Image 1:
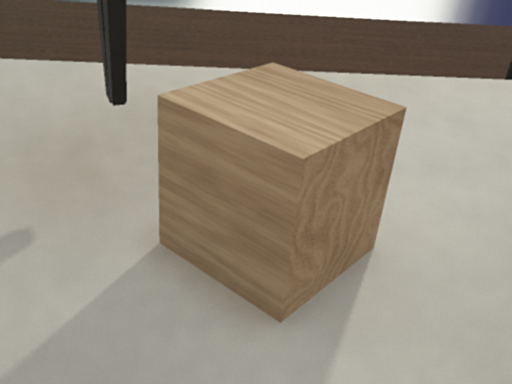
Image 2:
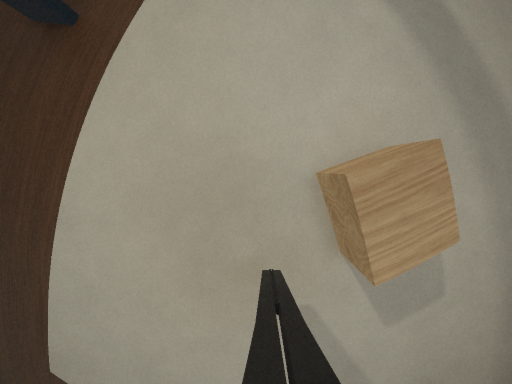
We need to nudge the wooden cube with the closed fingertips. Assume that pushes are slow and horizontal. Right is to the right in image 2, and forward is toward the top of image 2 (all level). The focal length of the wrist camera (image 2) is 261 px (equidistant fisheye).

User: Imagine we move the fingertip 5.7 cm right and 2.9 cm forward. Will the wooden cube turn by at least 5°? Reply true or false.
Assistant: false
